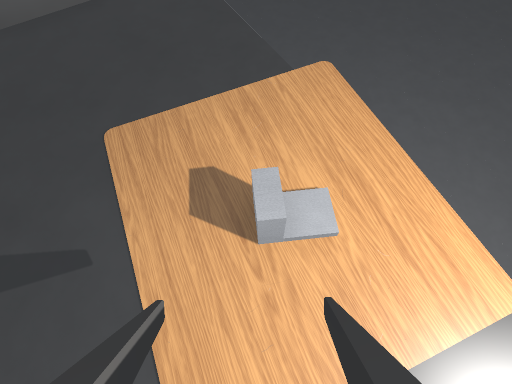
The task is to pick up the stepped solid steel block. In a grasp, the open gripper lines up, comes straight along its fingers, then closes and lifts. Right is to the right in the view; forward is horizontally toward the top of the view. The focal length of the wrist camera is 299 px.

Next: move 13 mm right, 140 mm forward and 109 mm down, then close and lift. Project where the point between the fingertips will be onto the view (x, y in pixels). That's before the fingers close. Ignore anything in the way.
(264, 182)

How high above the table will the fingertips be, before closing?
50 mm

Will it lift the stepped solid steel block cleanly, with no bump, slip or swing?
Yes
